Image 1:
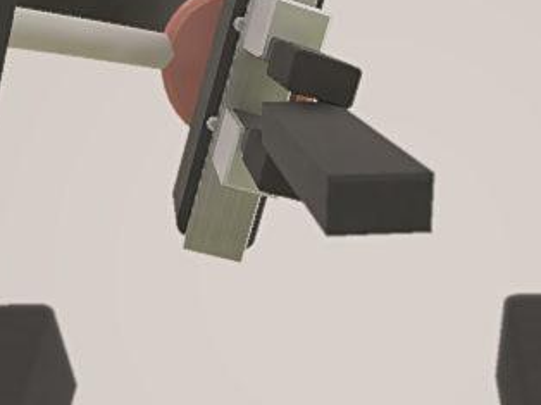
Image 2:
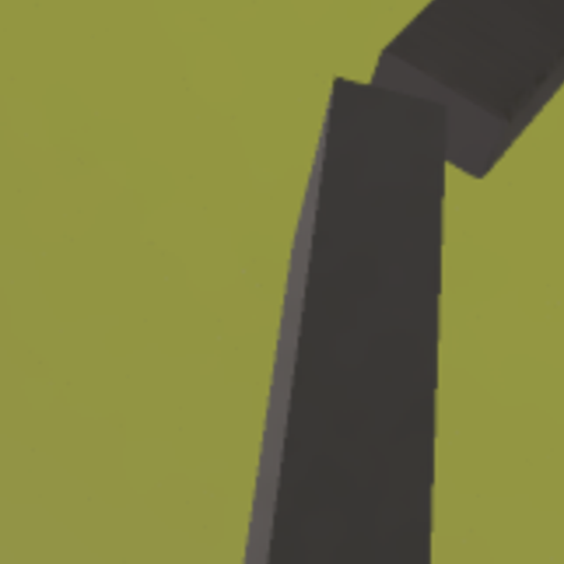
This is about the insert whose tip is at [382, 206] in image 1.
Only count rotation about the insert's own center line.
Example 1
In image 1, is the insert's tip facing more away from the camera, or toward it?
toward
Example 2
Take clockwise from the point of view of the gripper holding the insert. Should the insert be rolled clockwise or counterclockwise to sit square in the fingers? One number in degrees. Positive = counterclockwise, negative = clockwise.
16
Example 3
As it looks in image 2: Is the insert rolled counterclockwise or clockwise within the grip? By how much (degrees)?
clockwise, 16°
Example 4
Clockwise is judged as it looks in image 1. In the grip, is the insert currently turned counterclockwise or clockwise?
counterclockwise
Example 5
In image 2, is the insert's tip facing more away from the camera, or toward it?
away
